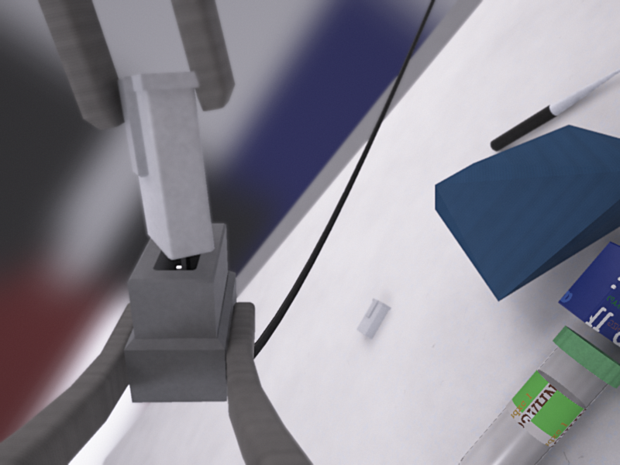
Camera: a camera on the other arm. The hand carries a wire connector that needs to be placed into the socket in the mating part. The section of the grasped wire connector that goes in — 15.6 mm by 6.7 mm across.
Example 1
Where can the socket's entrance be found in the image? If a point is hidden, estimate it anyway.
(182,247)

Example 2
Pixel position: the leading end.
(179,242)

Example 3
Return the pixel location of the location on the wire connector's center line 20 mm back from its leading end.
(160,111)

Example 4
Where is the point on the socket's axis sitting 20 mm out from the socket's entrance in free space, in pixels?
(173,135)

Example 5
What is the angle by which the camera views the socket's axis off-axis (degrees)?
63°

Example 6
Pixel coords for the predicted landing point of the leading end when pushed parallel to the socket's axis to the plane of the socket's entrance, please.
(181,270)

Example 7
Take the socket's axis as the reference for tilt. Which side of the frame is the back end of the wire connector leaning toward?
Left

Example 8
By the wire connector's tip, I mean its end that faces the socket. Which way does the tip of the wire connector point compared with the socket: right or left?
Right

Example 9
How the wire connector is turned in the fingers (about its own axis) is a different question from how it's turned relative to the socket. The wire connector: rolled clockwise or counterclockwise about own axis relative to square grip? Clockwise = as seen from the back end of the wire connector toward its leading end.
counterclockwise

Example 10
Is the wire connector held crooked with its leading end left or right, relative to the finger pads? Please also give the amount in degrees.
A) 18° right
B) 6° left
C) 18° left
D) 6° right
B

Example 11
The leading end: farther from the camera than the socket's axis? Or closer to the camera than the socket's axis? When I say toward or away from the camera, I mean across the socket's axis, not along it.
closer

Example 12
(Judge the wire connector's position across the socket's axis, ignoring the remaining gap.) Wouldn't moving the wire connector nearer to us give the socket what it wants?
No

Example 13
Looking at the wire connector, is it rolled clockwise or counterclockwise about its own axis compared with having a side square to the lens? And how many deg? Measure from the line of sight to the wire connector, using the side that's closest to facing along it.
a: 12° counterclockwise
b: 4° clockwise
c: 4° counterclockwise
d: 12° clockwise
a

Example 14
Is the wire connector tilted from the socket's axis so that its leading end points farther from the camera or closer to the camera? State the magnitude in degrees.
closer, 10°

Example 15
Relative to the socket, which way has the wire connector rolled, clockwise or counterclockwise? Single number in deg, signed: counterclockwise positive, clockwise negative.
25

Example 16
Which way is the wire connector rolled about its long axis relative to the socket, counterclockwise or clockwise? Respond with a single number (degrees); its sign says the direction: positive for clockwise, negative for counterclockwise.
-25
